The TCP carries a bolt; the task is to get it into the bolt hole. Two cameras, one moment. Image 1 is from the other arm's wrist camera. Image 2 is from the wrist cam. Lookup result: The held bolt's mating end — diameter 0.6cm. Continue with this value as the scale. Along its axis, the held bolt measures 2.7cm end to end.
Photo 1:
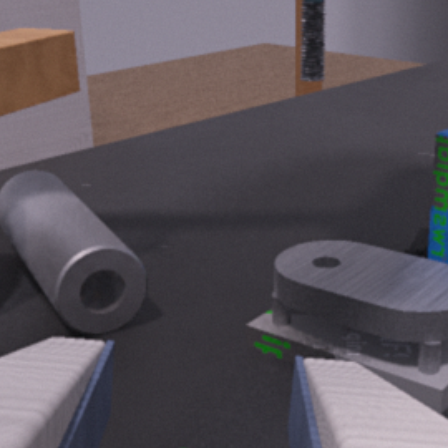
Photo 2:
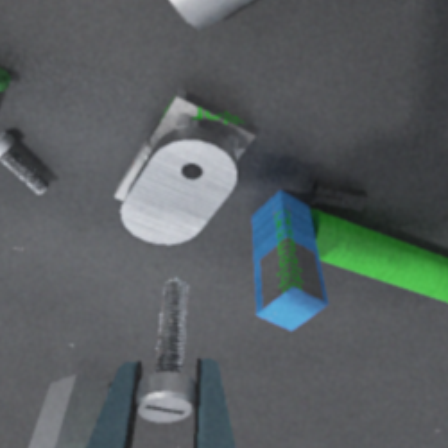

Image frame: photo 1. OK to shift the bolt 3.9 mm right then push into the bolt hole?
Yes. It's already straight, so go ahead.
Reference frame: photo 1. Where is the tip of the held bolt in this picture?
(312,79)
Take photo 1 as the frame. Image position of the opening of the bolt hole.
(326,262)
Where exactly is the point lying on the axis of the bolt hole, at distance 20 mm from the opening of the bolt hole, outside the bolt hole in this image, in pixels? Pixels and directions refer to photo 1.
(327,188)
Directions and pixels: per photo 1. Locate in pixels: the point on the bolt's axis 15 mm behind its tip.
(313,13)
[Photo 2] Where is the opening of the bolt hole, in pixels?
(192,171)
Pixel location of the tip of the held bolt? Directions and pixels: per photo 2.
(176,285)
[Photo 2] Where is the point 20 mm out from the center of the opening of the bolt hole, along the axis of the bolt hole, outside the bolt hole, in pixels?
(186,215)
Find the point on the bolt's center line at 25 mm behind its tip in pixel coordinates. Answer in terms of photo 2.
(166,399)
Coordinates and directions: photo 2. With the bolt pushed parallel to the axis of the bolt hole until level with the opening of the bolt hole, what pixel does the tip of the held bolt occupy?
(192,162)
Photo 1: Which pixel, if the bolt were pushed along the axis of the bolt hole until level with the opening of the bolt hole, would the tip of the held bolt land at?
(311,261)
